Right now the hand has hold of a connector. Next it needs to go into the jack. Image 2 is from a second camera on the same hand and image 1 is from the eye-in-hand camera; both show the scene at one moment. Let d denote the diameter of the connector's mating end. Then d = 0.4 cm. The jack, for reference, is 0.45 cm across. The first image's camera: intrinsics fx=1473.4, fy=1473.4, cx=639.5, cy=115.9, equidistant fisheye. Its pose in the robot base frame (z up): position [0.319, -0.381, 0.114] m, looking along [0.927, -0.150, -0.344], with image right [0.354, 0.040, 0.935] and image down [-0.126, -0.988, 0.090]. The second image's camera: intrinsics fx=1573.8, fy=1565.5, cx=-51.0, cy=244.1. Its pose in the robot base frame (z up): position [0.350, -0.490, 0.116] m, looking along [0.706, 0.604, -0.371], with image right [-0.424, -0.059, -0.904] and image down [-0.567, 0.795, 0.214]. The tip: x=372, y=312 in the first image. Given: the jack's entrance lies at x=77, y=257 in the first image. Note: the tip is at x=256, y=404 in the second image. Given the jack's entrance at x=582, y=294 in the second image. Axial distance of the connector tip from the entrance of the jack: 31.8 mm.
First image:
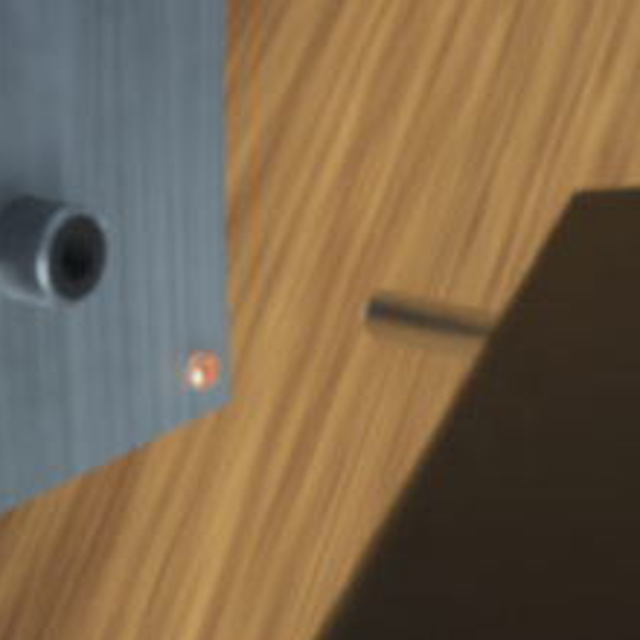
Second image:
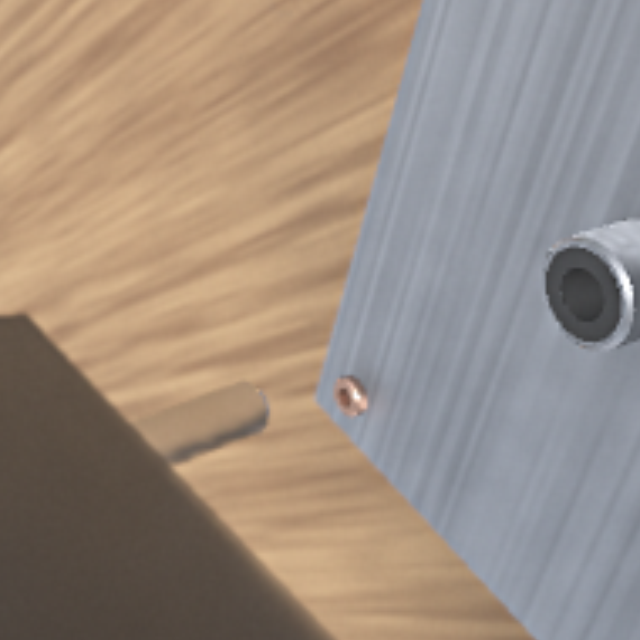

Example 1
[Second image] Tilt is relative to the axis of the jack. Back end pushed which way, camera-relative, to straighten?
Away from the camera.

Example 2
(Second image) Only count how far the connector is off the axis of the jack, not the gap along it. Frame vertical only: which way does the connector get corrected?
Toward the top

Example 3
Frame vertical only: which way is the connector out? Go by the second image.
Toward the bottom

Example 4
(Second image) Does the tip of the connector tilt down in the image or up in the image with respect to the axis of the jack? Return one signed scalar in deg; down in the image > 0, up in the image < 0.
-4

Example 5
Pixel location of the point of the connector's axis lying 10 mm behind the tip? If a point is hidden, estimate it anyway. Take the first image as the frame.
x=481, y=335

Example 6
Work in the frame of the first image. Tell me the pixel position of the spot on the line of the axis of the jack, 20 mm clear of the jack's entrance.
x=256, y=291

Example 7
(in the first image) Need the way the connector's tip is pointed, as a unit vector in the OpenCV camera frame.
[-0.90, -0.10, 0.42]

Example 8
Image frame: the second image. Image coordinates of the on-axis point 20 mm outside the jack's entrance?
x=381, y=354

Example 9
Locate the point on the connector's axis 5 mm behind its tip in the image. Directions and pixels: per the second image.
x=200, y=425

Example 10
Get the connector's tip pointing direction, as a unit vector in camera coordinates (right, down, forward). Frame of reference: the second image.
[0.87, -0.26, 0.43]

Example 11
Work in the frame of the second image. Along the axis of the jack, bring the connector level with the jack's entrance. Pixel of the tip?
x=590, y=303

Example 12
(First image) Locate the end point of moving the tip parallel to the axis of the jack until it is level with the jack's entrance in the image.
x=70, y=256

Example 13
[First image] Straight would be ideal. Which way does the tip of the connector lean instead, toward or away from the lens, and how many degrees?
Away from the lens, 4°

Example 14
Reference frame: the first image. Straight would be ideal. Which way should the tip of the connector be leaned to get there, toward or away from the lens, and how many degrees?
Toward the lens, 4°
